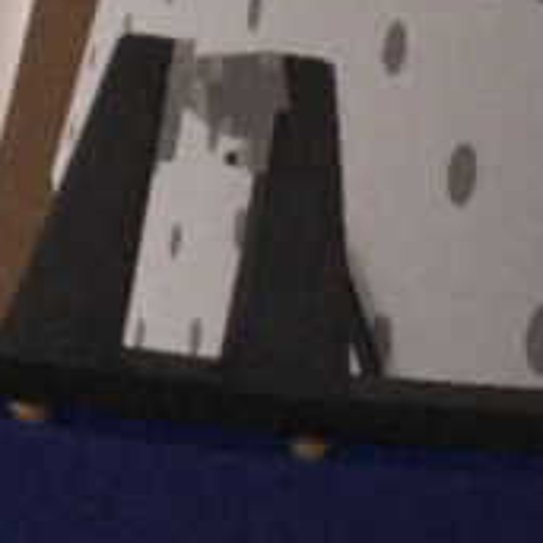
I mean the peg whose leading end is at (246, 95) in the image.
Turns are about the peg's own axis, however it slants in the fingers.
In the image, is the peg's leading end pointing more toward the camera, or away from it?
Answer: Toward

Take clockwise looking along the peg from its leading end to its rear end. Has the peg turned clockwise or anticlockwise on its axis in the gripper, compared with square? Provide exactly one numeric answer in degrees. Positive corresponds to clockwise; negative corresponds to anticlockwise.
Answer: -16
